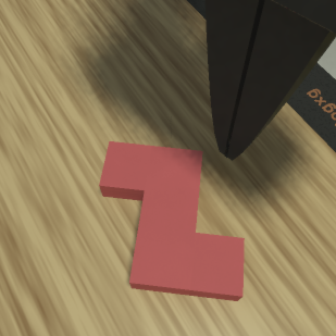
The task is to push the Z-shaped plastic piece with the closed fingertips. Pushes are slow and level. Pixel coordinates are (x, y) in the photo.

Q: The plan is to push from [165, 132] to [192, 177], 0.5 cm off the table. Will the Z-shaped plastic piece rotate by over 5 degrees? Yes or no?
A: Yes
